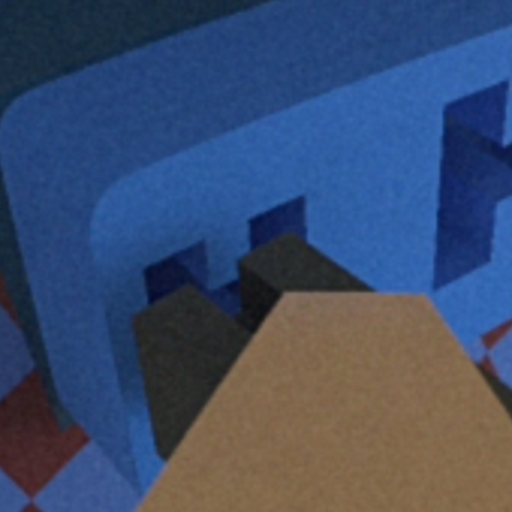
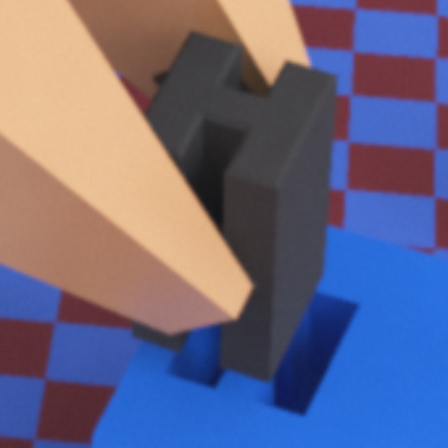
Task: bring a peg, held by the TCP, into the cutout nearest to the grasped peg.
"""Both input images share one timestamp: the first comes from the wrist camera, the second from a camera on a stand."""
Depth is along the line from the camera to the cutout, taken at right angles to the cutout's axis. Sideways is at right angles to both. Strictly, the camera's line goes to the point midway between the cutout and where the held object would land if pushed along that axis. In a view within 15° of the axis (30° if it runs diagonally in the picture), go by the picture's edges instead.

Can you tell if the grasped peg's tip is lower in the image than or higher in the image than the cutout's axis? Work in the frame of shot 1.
Lower
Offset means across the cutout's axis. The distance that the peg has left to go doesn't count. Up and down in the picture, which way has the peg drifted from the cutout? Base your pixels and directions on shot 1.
Down
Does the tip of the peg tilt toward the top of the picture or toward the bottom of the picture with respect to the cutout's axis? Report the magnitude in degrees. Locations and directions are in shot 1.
3° down
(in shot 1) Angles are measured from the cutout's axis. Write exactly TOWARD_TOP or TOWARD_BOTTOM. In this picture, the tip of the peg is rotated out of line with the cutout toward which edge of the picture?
TOWARD_BOTTOM
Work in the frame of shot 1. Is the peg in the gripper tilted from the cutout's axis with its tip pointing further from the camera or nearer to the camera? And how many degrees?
2° nearer
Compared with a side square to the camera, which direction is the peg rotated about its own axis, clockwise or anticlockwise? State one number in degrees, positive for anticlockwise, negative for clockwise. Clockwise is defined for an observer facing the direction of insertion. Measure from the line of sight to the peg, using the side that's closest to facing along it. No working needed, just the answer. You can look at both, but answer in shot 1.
-31
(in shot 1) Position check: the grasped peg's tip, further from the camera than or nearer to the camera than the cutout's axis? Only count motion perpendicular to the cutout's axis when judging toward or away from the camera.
Nearer
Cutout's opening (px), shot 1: [233, 302]
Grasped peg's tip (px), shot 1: [216, 340]
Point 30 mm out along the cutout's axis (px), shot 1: [409, 463]
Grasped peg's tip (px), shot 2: [228, 308]
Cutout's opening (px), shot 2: [262, 338]
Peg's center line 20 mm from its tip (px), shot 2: [230, 218]
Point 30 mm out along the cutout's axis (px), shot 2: [255, 198]
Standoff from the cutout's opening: 4.3 mm
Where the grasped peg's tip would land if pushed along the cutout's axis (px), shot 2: [229, 327]
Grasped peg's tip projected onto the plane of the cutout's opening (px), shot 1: [195, 320]
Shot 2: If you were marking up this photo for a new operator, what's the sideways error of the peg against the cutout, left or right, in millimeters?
Left, 4.4 mm
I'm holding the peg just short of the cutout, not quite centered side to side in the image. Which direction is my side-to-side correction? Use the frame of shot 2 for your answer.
Rightward.
